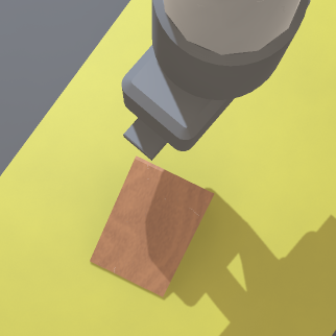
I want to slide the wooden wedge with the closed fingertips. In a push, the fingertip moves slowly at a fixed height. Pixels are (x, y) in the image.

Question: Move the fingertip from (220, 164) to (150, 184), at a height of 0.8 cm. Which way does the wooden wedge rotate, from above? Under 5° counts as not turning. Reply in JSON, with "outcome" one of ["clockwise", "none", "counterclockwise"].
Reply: {"outcome": "counterclockwise"}
